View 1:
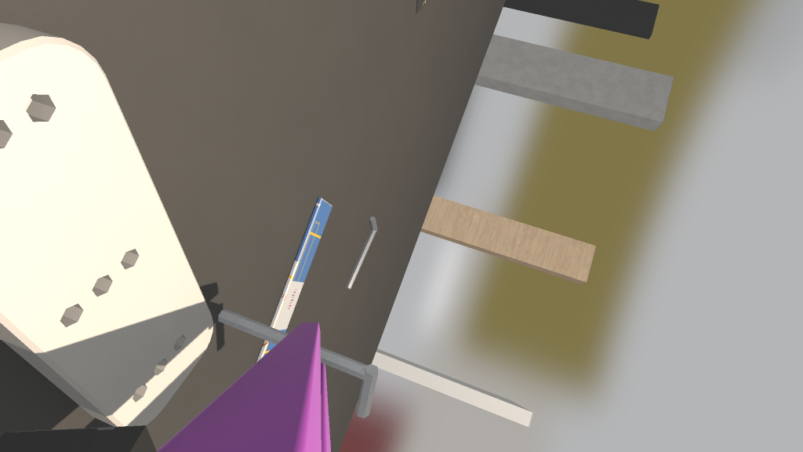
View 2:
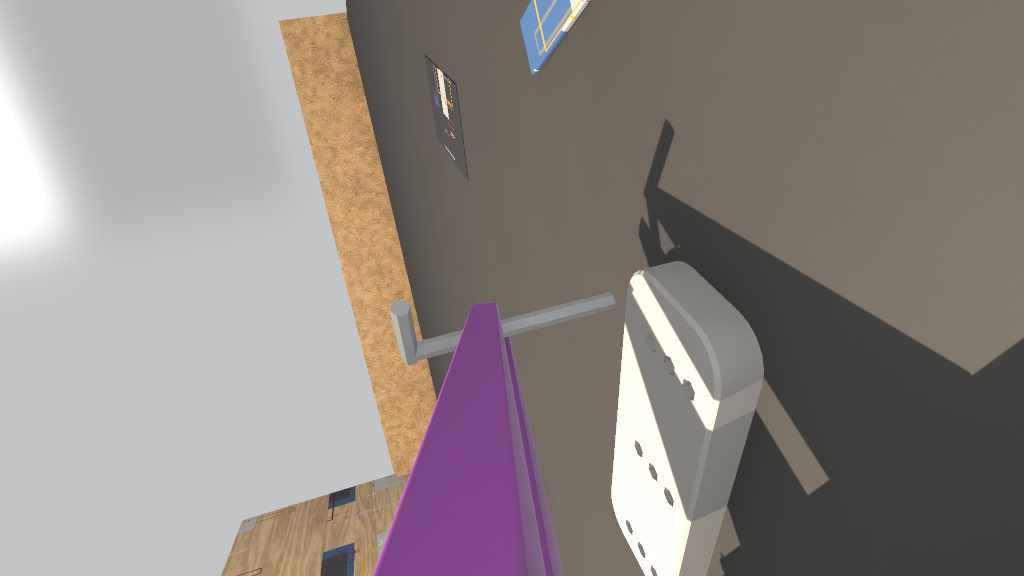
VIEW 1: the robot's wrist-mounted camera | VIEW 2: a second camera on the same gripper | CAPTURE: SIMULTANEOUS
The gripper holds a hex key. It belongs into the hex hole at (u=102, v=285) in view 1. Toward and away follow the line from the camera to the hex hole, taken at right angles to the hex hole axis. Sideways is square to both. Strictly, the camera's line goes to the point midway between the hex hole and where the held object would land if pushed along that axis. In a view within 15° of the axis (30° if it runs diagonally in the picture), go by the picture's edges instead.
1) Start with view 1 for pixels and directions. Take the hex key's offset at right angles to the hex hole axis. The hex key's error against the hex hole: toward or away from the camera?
Away
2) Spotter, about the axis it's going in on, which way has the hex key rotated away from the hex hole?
Clockwise
